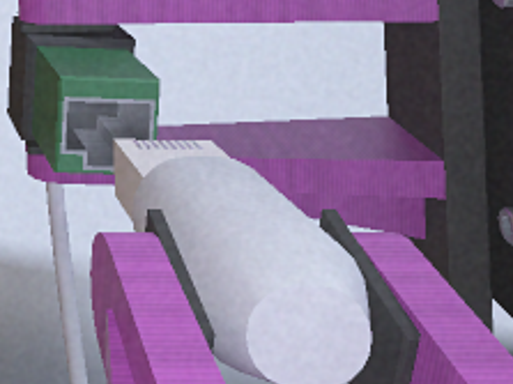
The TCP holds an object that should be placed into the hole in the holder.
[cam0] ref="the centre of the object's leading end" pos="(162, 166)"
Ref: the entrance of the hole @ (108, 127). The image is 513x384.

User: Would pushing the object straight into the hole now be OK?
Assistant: Not yet. Swing the object's rear end 3.6° right and 4.4° down in the image, pivoting on its tip. Twist it 2.6° clockwise, as seen from its rear end. Shift the object 4 mm down in the image. Then slide it straight in.
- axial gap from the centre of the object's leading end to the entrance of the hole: 23 mm
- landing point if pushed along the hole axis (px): (107, 102)
